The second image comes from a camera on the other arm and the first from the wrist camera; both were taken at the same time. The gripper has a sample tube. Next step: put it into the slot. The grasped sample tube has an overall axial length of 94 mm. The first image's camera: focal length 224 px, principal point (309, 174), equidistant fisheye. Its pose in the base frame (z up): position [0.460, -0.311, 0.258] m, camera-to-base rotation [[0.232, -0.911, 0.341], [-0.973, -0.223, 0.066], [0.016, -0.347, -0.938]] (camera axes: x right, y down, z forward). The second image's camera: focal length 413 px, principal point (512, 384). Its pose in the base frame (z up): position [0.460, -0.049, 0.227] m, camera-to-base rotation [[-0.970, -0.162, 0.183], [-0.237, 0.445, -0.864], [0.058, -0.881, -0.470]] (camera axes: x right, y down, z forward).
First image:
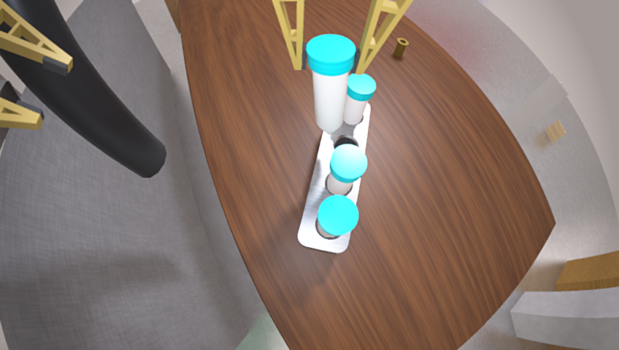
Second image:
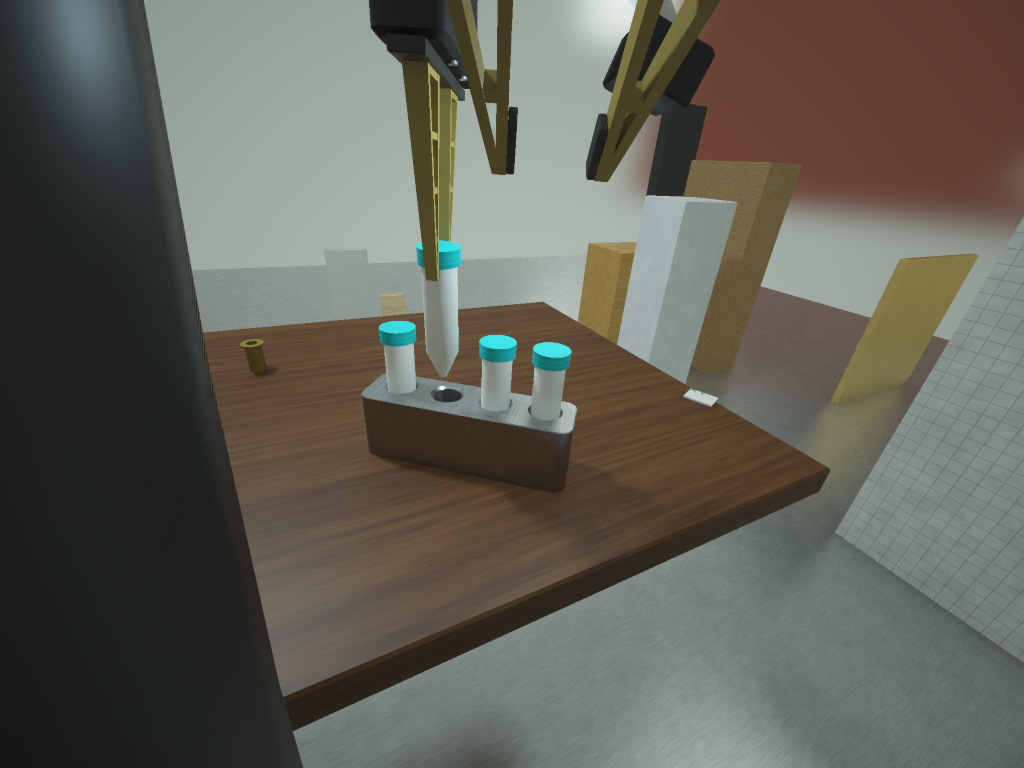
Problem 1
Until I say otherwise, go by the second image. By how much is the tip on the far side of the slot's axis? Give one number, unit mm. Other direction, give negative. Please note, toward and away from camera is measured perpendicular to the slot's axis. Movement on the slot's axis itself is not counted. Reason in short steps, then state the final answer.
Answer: The second image: tip at (443, 375), slot at (447, 393)
The first image: tip at (328, 131), slot at (346, 146)
Let g be the gap along the axis, d the offset away from the second image's camera, and s the offset to the right in the second image
s ≈ -3.1 mm
In the second image it looks 14.1 mm out along the axis: 0.87 g + 0.49 d = 14.1
In the first image it looks -19.2 mm across the axis (right is positive): 0.87 d + 0.5 s = -19.2
Solving: g = 27.6 mm, d = -20.3 mm
Final answer: -20.3

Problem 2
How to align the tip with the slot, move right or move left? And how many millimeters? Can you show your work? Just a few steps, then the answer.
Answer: Tip at (443, 375), slot at (447, 393)
Gap along the axis ≈ 27.8 mm
Pushed straight in, it lands at (443, 406)
Its miss has a component of 3.9 px left
Scale that way ≈ 1.26 px/mm
Offset = 3.9 / 1.26 = 3.1 mm
Final answer: Right, 3.1 mm

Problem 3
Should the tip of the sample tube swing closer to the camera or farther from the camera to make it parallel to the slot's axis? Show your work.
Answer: If it were straight, the sample tube would be seen about 63° from end-on
It's seen about 59° from end-on
Its top leans 63 - 59 = 4° closer to the camera, so its tip points farther from the camera
Final answer: Closer
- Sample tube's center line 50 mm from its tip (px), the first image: (329, 96)
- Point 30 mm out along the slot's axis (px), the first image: (351, 131)
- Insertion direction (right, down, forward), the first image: [-0.02, 0.35, 0.94]
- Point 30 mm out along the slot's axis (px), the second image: (447, 360)
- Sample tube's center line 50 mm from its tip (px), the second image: (441, 312)
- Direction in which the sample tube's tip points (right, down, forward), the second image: [-0.06, 0.84, 0.53]
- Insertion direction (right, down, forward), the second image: [-0.06, 0.88, 0.47]
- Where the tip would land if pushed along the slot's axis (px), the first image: (326, 145)
